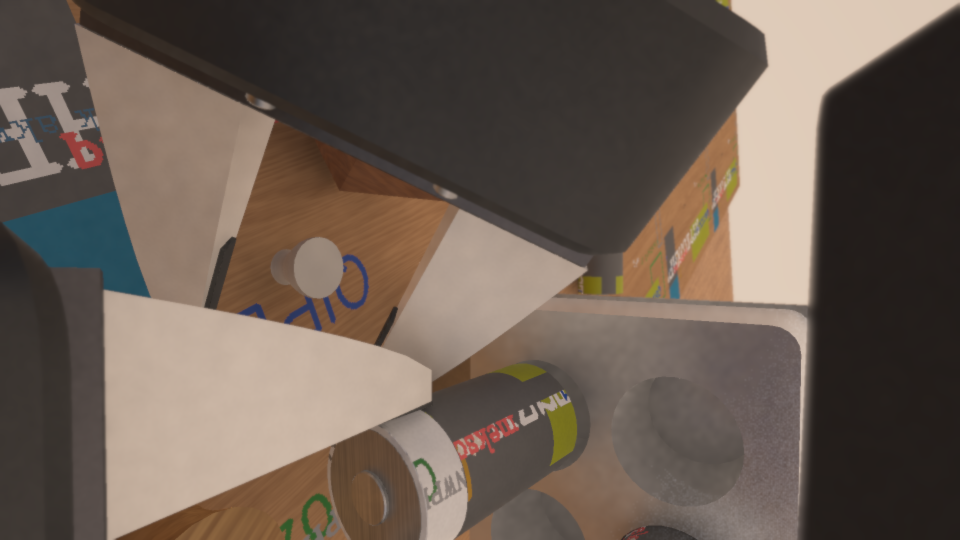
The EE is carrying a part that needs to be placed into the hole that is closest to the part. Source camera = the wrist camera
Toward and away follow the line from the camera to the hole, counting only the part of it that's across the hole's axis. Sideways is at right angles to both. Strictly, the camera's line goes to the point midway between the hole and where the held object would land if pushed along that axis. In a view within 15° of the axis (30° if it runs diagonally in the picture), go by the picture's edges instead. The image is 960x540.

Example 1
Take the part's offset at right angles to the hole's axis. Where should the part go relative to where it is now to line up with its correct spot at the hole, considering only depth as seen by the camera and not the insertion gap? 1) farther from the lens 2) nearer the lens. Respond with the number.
2
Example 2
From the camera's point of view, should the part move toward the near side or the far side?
Toward the near side.
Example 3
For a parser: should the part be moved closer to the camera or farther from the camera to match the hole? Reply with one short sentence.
It should be moved closer to the camera.
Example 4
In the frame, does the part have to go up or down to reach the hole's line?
It has to go down in the frame.
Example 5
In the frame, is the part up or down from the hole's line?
It's up from the line in the frame.
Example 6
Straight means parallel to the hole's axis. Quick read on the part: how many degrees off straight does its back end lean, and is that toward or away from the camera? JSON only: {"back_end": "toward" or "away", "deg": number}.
{"back_end": "away", "deg": 6}
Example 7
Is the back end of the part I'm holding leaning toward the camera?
No.
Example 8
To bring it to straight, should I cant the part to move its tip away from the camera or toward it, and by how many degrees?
Tip away from the camera, 6°
